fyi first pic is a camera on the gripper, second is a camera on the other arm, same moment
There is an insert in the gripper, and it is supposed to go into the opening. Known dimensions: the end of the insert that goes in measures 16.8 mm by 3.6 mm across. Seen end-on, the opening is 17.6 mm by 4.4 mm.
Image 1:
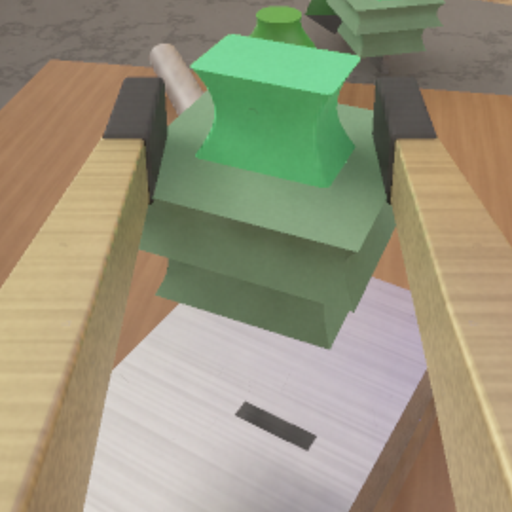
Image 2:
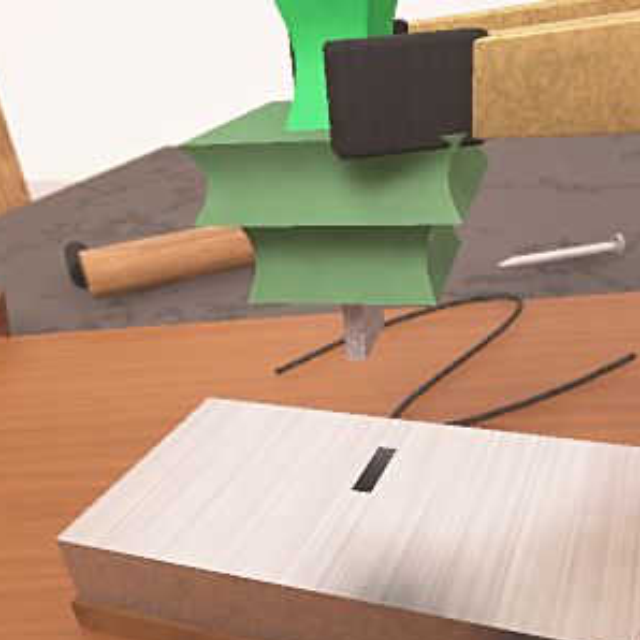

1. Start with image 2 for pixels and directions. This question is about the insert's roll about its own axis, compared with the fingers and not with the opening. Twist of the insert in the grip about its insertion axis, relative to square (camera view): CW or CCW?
CW
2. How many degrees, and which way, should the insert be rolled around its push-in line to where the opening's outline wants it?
7° clockwise.
